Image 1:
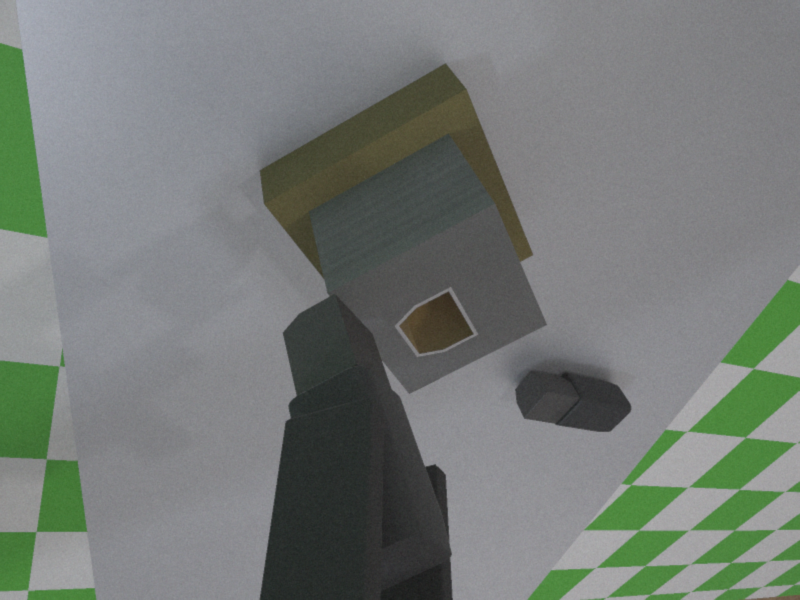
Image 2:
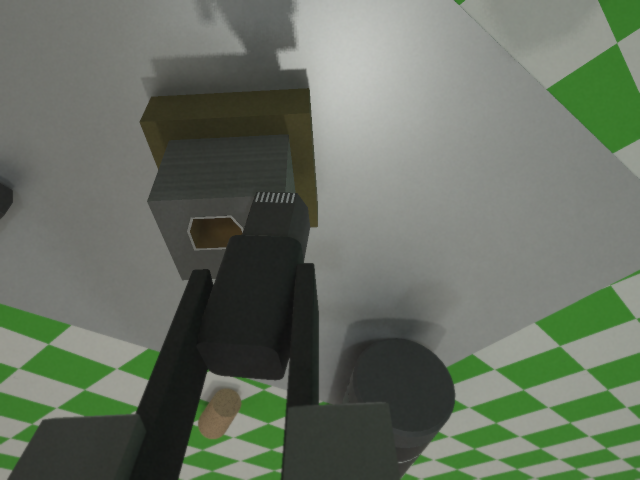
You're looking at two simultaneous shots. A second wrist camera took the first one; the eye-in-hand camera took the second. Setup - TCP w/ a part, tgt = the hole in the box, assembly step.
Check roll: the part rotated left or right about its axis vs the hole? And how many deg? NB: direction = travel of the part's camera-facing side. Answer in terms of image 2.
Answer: 1.1° left
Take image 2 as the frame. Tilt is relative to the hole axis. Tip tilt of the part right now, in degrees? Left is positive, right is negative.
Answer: -7.2°
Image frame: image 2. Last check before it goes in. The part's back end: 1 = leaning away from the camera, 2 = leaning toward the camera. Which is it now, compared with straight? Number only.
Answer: 1
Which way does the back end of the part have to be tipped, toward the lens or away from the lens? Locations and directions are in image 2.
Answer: Toward the lens
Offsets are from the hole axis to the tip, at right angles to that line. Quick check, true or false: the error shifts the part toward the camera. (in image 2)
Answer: True
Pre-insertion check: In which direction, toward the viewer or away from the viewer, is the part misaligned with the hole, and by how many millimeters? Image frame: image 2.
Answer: Toward the viewer, 21.4 mm
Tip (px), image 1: (325, 329)
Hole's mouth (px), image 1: (435, 326)
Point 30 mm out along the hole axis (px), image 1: (481, 439)
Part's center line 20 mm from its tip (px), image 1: (351, 420)
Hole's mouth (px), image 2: (216, 233)
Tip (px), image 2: (280, 209)
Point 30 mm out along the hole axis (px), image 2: (200, 316)
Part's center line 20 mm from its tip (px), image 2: (265, 268)
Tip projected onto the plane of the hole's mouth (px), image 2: (281, 189)
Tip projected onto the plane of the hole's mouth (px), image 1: (320, 301)
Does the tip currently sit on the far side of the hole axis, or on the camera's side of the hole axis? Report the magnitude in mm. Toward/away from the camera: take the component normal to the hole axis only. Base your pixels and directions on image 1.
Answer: 17.1 mm to the camera's side
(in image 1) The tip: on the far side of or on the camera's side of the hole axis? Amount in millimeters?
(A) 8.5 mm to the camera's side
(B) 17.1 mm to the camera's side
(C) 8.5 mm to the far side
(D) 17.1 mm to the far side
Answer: B
